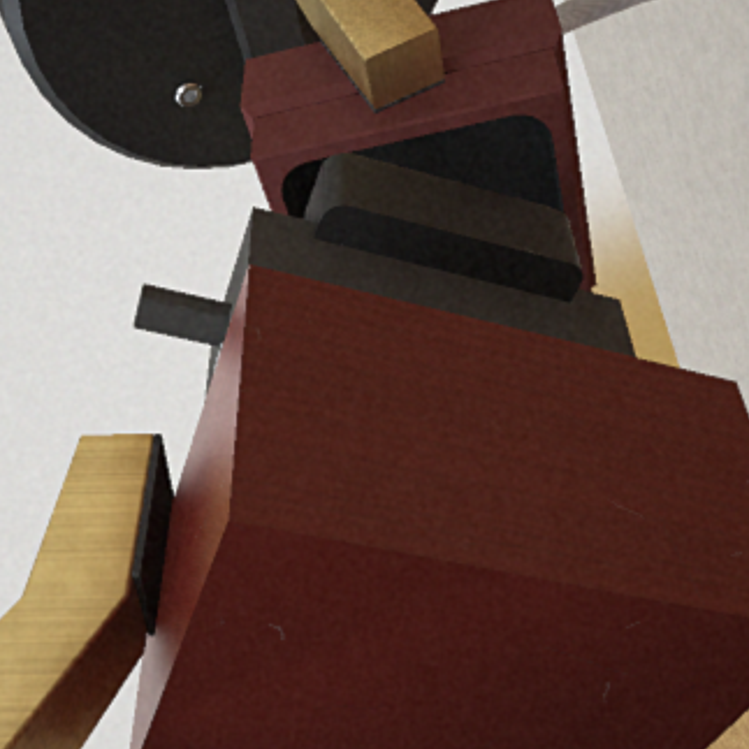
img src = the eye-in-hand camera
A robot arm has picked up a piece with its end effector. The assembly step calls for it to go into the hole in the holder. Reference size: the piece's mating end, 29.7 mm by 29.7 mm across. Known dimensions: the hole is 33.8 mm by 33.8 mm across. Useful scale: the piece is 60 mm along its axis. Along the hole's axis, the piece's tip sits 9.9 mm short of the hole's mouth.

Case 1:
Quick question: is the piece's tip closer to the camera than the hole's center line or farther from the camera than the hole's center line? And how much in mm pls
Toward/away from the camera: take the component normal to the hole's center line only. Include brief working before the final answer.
Tip at (409, 274), hole at (435, 249)
Gap along the axis ≈ 9.9 mm
Pushed straight in, it lands at (405, 226)
Its miss has a component of 25.4 px closer to the camera
Scale that way ≈ 6.31 px/mm
Offset = 25.4 / 6.31 = 4.0 mm
Final answer: Closer, 4.0 mm

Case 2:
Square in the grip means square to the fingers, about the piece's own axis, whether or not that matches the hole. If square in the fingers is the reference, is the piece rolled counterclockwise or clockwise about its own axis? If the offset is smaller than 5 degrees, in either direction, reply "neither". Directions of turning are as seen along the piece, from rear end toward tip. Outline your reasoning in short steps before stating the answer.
Across its tip, its midline runs from (297, 247) to (516, 301)
Square in the fingers, that would run from (292, 278) to (526, 271)
So it's rolled about 19° clockwise
Final answer: Clockwise

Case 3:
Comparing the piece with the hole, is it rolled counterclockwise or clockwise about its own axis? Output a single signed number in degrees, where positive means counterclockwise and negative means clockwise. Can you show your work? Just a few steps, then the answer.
Across its tip, its midline runs from (297, 247) to (516, 301)
Matched to the hole, that would run from (297, 298) to (525, 250)
So it's rolled about 32° clockwise
Final answer: -32

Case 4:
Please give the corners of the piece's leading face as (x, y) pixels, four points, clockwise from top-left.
(332, 148), (565, 211), (473, 380), (266, 333)

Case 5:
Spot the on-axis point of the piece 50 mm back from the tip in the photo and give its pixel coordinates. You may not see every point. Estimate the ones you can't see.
(438, 624)

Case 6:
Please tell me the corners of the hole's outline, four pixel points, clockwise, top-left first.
(272, 169), (548, 106), (580, 319), (342, 366)

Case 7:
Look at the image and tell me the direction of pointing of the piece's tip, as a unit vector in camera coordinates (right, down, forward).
[-0.02, -0.70, 0.72]

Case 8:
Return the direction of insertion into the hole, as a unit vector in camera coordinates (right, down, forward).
[-0.01, -0.69, 0.72]

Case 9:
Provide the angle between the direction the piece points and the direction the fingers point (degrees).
0 degrees

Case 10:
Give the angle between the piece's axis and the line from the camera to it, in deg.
38 degrees

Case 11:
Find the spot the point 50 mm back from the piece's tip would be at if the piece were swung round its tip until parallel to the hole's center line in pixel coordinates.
(434, 623)
